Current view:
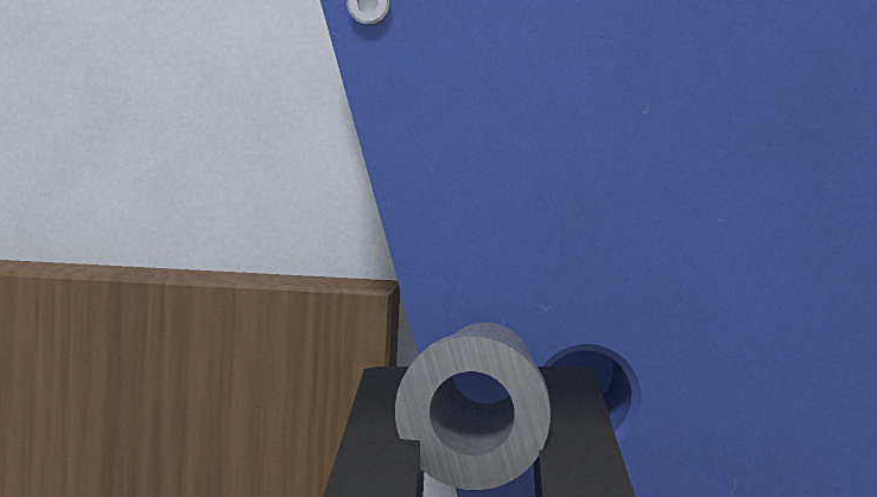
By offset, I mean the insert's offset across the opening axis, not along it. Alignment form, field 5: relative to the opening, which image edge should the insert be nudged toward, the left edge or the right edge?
Right edge
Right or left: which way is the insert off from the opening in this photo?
It's off to the left.
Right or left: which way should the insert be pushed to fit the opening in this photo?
It should be pushed to the right.
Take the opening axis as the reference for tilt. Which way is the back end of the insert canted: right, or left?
It's canted left.
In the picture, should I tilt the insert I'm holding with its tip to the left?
Yes
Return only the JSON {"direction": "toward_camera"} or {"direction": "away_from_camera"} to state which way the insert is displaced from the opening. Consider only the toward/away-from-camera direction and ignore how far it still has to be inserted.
{"direction": "toward_camera"}
